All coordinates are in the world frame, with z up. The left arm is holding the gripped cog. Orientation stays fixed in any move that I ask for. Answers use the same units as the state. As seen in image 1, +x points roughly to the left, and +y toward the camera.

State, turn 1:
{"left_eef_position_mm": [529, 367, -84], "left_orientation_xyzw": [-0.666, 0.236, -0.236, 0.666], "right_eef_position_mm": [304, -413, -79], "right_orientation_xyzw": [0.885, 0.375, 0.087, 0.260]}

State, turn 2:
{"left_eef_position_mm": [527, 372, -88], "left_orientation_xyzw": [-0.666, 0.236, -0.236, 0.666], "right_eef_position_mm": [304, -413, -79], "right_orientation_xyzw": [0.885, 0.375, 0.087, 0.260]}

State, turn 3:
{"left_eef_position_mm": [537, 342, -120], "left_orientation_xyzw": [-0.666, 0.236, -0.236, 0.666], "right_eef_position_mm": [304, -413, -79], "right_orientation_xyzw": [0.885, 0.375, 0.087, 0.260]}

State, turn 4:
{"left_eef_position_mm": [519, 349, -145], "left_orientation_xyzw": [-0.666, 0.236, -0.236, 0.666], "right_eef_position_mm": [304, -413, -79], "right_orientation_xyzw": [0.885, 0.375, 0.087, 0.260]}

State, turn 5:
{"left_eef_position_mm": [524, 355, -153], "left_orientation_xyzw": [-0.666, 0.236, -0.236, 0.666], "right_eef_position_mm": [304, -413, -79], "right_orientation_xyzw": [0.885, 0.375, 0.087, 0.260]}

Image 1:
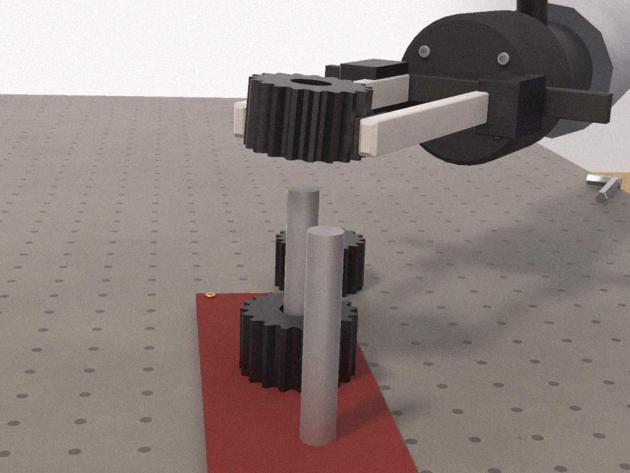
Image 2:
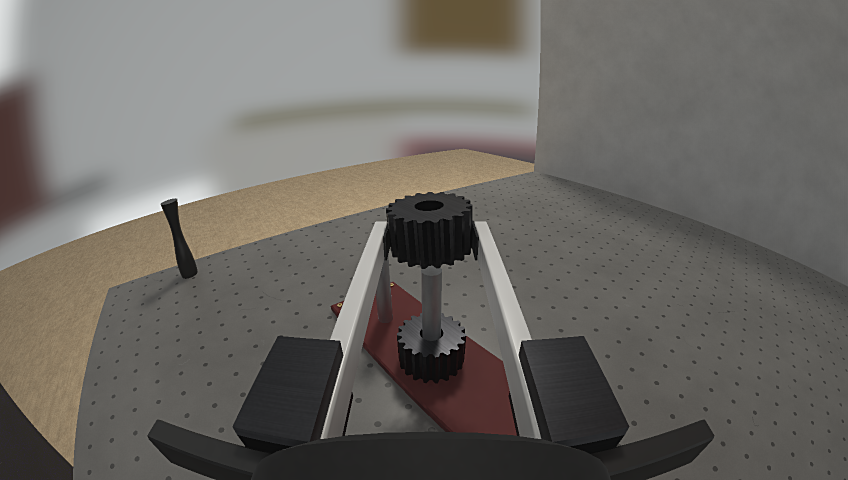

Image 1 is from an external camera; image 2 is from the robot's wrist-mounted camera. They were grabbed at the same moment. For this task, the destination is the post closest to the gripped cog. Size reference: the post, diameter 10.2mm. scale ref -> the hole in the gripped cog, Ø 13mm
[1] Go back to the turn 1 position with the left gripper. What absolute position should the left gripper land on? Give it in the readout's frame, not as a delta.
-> [529, 367, -84]

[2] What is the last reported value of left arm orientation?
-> [-0.666, 0.236, -0.236, 0.666]
